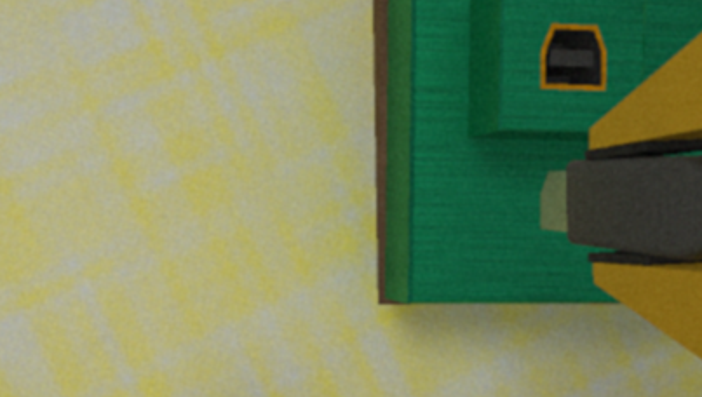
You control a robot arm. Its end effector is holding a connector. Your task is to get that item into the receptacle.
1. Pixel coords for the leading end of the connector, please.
[569, 199]

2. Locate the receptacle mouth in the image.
[573, 57]

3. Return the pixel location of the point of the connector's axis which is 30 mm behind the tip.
[674, 204]

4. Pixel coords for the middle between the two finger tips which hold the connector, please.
[621, 204]

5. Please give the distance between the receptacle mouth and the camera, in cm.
17.2 cm

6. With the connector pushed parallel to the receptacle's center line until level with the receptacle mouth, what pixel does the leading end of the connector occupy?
[537, 201]

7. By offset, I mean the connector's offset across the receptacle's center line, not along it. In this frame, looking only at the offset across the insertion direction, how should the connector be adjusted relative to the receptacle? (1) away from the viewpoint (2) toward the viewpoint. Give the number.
1

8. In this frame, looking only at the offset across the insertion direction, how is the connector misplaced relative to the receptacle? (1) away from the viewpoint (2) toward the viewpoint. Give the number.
2

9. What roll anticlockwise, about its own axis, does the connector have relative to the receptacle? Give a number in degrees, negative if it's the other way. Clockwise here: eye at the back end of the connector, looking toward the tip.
+3

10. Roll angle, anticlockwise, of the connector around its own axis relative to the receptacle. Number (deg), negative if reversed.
+3

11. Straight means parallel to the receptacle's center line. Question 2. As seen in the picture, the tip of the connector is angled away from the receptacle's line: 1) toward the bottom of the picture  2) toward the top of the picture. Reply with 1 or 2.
2

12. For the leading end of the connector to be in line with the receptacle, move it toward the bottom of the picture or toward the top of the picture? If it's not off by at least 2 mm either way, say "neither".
up
